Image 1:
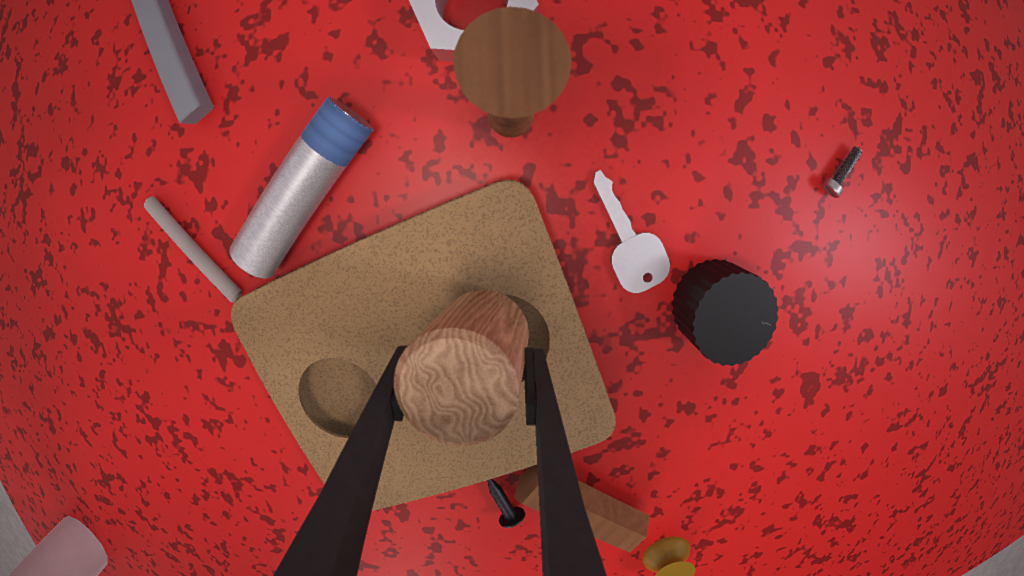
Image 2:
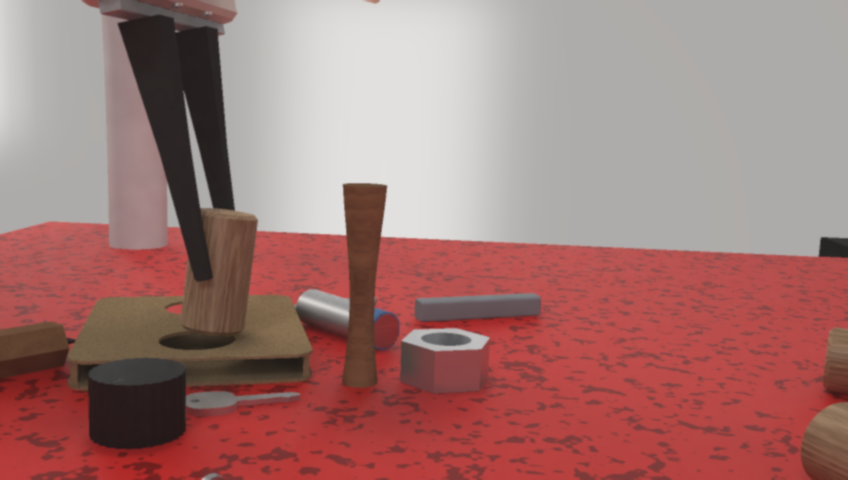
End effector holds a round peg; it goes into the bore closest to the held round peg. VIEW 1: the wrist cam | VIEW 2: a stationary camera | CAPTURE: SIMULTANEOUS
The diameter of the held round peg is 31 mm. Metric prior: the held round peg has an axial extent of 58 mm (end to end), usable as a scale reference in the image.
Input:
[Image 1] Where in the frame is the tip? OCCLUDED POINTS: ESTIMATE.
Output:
[485, 332]
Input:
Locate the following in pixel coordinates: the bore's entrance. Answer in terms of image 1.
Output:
[500, 342]
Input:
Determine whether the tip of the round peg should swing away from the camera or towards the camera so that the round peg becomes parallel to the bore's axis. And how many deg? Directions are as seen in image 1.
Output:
5° towards
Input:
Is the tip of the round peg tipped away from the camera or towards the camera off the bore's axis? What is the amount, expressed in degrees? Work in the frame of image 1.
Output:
5° away
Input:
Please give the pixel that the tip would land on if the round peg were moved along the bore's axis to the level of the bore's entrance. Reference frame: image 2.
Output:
[212, 337]
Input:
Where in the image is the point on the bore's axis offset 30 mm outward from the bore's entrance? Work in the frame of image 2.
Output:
[197, 279]
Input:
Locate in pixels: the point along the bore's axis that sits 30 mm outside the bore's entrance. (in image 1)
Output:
[498, 376]
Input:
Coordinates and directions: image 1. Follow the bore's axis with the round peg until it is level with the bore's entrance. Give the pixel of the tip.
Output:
[485, 327]
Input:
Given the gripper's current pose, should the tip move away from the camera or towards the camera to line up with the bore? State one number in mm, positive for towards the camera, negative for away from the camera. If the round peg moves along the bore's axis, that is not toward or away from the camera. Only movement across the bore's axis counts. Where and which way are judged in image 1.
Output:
-5
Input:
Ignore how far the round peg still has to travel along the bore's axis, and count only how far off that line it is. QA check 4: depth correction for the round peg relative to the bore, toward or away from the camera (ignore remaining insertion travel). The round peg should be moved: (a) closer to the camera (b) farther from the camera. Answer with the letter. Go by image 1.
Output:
b
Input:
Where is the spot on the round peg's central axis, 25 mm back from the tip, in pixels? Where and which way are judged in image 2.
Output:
[218, 279]
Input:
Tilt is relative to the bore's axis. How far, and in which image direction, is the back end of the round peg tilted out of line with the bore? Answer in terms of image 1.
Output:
5° to the left
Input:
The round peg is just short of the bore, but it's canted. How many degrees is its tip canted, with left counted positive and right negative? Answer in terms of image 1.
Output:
-5°
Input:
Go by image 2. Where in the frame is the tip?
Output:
[212, 329]
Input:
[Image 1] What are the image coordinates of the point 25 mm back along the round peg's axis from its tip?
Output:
[474, 352]
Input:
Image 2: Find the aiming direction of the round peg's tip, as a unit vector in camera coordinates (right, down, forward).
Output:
[-0.14, 0.99, 0.08]
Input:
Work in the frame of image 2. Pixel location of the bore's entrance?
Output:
[197, 339]
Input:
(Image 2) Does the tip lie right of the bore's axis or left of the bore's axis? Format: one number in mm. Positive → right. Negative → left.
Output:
7
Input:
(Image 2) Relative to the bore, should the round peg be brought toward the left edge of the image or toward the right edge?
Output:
It should be brought toward the left edge.
